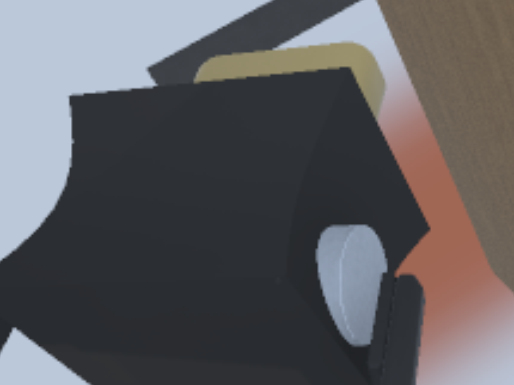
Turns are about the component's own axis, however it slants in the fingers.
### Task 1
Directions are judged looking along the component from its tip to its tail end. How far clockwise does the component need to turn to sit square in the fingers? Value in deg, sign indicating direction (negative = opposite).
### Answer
-11
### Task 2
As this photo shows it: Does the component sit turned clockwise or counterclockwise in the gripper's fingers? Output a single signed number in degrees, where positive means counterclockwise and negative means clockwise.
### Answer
11
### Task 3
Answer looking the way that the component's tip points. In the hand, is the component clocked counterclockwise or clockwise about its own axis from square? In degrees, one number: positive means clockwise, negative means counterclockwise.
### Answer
-11
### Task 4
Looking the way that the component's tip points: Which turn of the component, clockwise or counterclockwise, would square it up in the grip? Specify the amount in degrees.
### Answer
11 degrees clockwise
